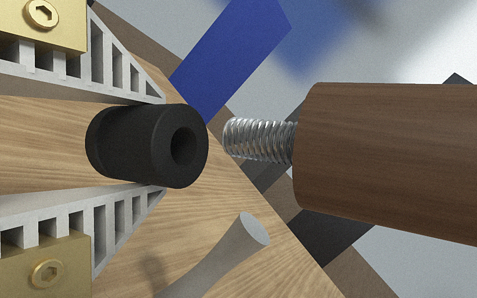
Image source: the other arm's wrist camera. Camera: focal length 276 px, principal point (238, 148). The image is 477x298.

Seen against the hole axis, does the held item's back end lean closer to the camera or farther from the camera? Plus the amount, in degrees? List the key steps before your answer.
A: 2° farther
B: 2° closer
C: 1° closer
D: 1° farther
If it were straight, the held item would be seen about 59° from end-on
It's seen about 57° from end-on
Its back end leans 59 - 57 = 2° closer to the camera, so its leading end points farther from the camera
=> B
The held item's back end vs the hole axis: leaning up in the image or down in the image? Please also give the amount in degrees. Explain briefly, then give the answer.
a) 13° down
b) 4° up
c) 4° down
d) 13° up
Leading end at (231, 136)
30 mm back along its center line: (360, 151)
If it were straight, that would be at (362, 141)
The difference has a component of 10.8 px down in the image
At about 5.11 px/mm, that's 10.8 / 5.11 = 2.1 mm
Its back end leans asin(2.1 / 30) = 4° that way, so its leading end points up in the image
=> c
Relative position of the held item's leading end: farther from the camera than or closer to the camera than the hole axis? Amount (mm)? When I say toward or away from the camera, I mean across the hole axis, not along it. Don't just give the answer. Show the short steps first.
Leading end at (231, 136), hole at (184, 146)
Gap along the axis ≈ 16.8 mm
Pushed straight in, it lands at (180, 134)
Its miss has a component of 4.5 px closer to the camera
Scale that way ≈ 2.36 px/mm
Offset = 4.5 / 2.36 = 1.9 mm
=> 1.9 mm closer
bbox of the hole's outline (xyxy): [170, 126, 197, 166]
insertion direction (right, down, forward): [-0.87, -0.05, 0.49]
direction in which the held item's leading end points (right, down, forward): [-0.85, -0.12, 0.52]
